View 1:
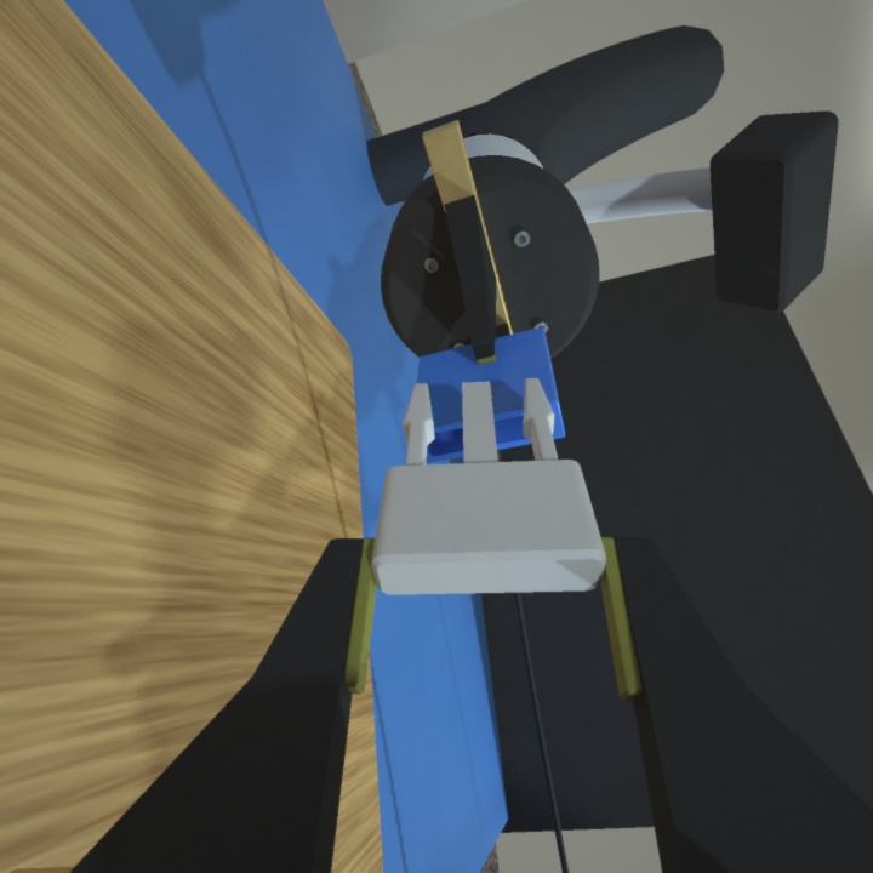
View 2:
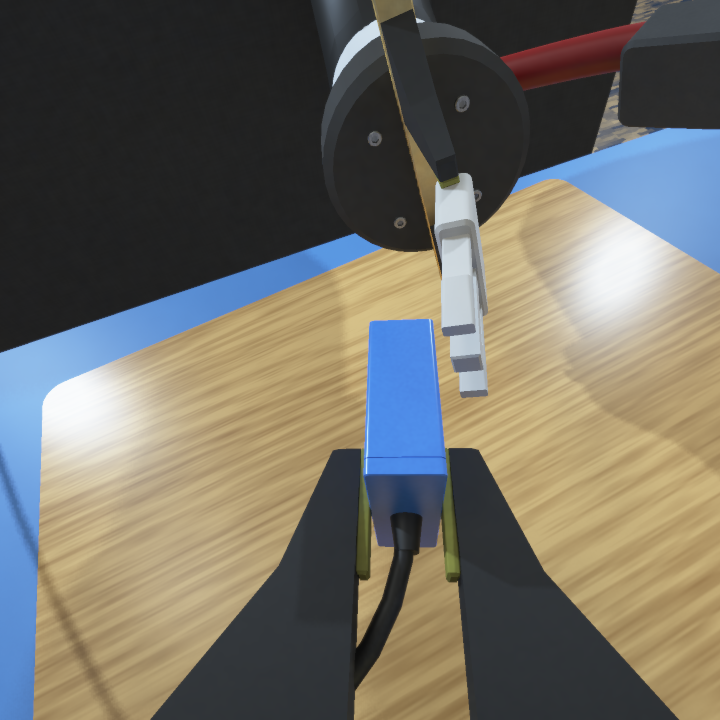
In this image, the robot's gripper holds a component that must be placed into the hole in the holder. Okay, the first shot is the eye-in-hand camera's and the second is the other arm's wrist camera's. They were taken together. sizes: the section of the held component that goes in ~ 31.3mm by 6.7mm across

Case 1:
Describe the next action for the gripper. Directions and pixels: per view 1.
Tilt the component's back end 5° away from the camera, pivoting on its leading end. Roll it 14° counterclockwise, as seen from its back end. Move the component 2 mm right and 15 mm away from the camera. Then guide it straight in.
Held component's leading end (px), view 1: (476, 393)
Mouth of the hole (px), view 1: (487, 434)
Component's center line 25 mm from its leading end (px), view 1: (480, 465)
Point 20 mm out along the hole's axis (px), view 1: (489, 496)
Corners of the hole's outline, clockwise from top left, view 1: (421, 436), (549, 409), (554, 433), (431, 457)
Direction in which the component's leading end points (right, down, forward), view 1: [0.03, -0.62, 0.79]
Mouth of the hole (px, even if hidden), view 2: (402, 375)
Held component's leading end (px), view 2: (467, 365)
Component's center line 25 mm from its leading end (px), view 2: (464, 288)
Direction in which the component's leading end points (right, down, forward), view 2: [-0.12, 0.80, -0.58]
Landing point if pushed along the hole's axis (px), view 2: (467, 370)
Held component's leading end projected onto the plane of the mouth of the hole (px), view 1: (476, 389)
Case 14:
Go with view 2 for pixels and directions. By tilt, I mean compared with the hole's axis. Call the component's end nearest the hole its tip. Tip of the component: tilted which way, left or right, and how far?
5° to the left
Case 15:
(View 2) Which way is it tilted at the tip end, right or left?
left
